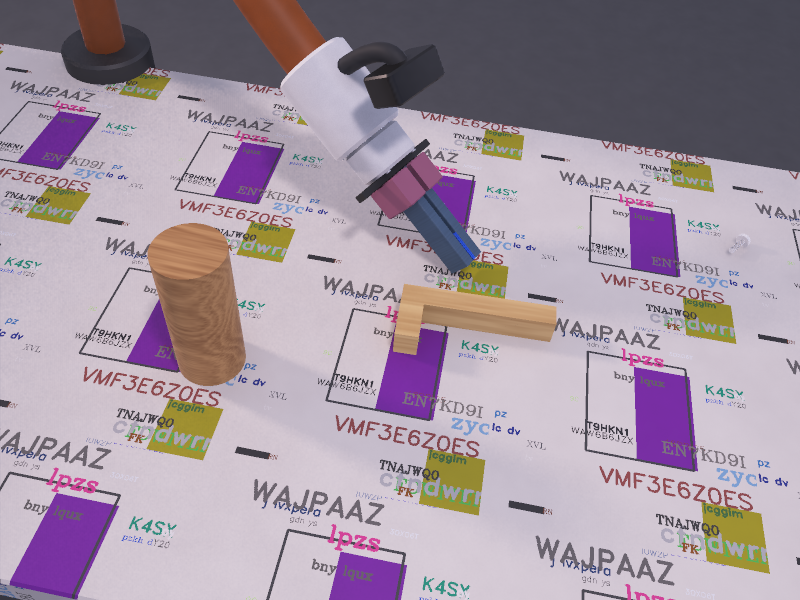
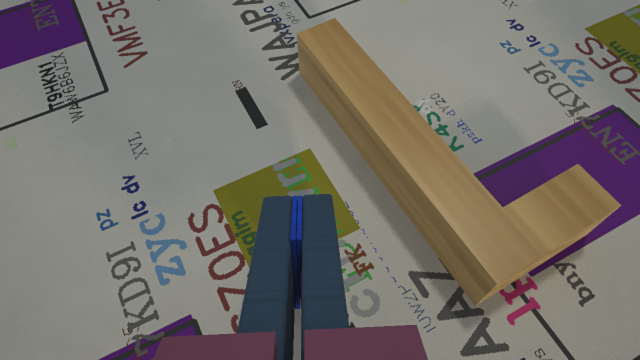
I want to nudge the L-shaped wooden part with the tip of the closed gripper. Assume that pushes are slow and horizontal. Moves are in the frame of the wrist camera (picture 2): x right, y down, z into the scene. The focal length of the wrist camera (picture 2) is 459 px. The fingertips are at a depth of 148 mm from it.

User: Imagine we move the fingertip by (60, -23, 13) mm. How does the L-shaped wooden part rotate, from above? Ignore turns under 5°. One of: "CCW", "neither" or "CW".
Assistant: CCW
